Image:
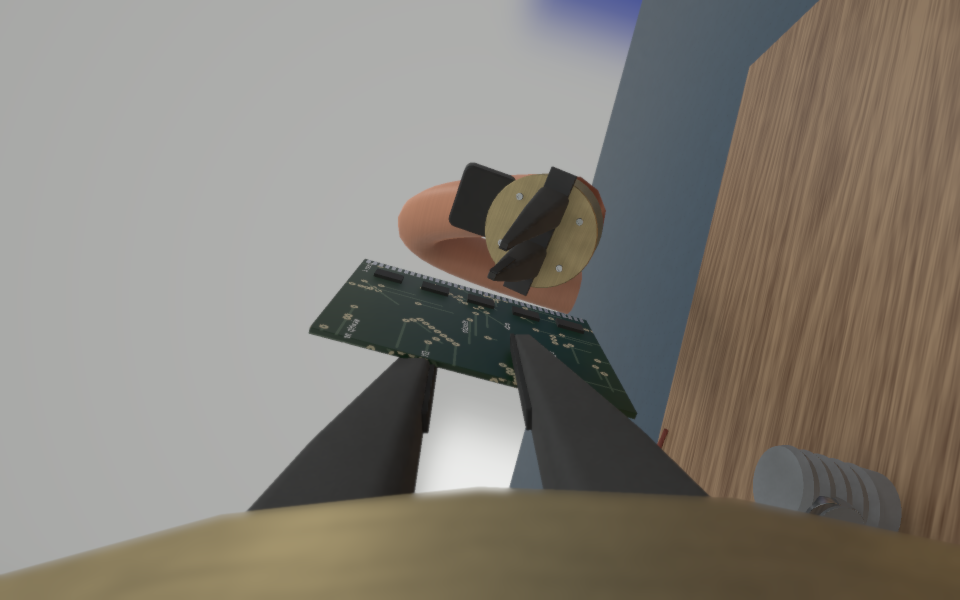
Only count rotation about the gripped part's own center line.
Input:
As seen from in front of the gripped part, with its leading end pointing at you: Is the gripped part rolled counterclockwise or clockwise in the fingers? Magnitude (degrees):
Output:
Counterclockwise, 18°

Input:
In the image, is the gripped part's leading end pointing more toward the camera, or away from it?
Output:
Away

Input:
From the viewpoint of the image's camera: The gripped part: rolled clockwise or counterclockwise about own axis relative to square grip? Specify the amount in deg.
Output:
Clockwise, 18°
